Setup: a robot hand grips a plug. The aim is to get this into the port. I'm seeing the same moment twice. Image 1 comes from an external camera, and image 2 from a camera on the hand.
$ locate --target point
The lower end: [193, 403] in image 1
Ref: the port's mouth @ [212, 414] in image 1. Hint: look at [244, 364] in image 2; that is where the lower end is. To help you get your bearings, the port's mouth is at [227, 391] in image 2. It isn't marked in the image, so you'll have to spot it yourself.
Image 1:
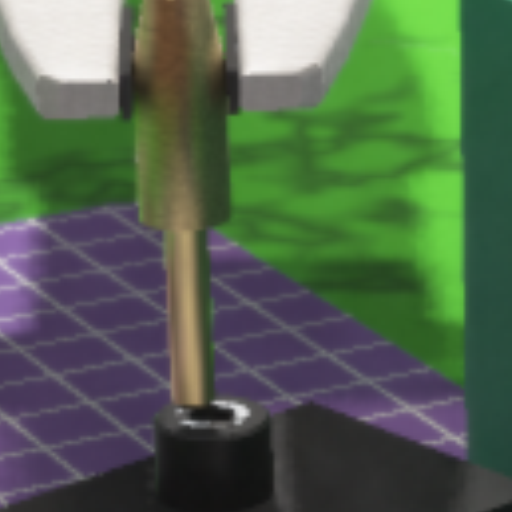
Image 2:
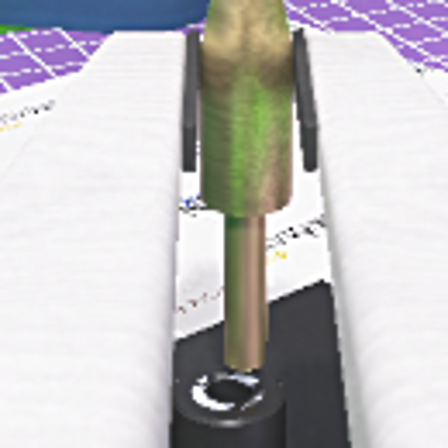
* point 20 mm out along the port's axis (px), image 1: [205, 207]
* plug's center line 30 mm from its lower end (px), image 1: [179, 88]
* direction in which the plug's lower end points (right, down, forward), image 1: [0.04, 0.96, 0.29]
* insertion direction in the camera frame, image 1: [0.03, 0.96, 0.29]
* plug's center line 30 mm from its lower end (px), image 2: [246, 74]
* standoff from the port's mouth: 1.9 mm
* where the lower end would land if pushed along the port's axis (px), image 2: [244, 380]
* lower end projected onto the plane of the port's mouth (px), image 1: [194, 423]

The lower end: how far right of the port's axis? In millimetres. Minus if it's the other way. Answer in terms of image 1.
-1.6

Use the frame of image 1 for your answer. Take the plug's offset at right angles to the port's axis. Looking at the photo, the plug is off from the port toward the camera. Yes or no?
Yes

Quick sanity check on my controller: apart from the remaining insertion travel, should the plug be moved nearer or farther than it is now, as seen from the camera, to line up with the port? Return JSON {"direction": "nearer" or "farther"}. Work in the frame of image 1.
{"direction": "farther"}

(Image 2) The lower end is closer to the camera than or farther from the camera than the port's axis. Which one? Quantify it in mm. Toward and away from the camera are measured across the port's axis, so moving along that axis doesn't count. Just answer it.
farther, 1.9 mm

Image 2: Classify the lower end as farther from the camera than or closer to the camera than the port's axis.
farther
